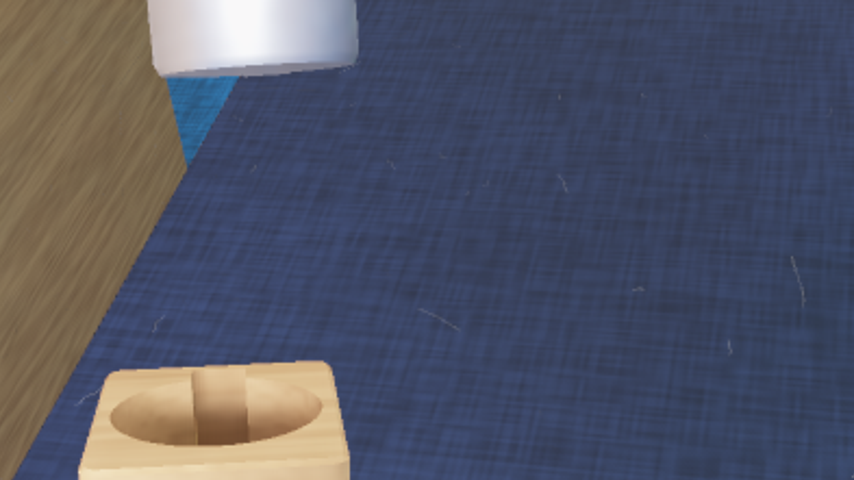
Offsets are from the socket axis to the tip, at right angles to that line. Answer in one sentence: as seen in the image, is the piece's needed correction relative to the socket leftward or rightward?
Its needed correction is leftward.
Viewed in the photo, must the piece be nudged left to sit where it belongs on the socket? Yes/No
Yes
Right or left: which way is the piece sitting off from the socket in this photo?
right
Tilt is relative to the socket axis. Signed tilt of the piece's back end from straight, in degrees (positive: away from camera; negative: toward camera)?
+8°
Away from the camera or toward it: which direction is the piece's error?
Away from the camera.
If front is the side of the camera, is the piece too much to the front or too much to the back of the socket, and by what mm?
Too much to the back, 13.2 mm.
